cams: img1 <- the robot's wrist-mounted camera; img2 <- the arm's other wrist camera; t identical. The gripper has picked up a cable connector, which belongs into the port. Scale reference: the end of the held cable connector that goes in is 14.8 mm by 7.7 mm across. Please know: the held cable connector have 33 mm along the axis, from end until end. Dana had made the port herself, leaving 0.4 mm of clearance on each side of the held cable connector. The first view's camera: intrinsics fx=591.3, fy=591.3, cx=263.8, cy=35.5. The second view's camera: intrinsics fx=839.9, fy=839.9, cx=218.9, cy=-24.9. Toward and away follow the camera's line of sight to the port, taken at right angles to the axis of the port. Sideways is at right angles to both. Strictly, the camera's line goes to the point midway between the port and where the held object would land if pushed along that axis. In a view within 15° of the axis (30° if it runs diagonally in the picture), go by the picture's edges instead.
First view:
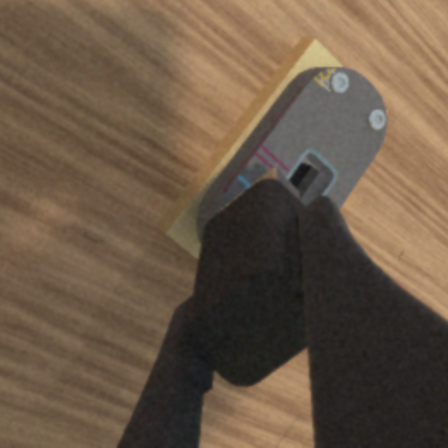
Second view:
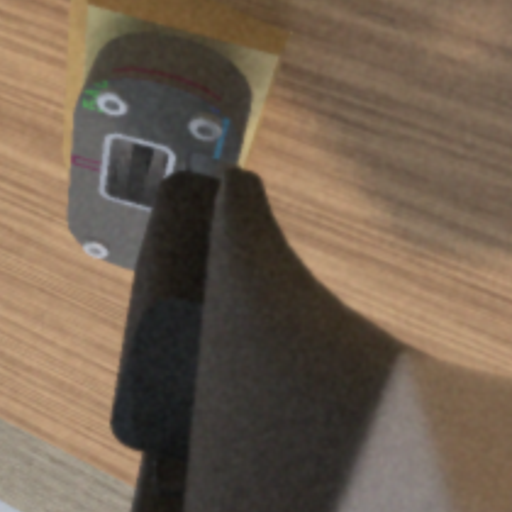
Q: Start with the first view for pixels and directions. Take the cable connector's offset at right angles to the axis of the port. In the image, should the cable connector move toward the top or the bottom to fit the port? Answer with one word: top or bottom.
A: top
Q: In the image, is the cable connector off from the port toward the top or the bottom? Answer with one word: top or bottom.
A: bottom
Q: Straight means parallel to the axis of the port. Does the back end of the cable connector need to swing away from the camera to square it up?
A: Yes
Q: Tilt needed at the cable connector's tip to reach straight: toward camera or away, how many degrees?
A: Toward, 14°
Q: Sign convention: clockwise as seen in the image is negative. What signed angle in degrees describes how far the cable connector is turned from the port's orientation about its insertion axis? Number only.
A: -4
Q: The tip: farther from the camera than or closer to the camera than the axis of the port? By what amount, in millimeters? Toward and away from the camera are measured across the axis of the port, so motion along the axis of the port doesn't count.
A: closer, 11.9 mm
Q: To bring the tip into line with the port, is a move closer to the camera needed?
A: no
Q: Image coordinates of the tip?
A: (258,202)
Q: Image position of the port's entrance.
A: (301,192)
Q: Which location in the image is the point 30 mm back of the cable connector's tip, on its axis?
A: (256,315)
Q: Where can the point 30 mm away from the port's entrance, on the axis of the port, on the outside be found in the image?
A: (388,230)
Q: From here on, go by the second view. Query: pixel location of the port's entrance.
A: (135,174)
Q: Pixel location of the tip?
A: (200,206)
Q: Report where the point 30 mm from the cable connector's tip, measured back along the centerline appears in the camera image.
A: (194,365)
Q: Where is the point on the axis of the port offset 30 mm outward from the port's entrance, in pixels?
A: (65,380)
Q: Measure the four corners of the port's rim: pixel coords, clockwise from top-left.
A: (111,135), (170,151), (158,209), (104,194)
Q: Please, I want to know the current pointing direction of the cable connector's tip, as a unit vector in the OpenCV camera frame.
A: [0.00, -0.25, 0.97]
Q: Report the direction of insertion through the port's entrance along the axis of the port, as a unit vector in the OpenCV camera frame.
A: [0.21, -0.65, 0.73]
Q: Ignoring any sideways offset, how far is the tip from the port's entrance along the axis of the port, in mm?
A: 7.2 mm
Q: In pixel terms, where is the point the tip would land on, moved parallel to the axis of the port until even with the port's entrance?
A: (212,162)
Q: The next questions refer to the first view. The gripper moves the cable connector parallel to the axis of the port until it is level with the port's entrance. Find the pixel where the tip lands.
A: (244,195)
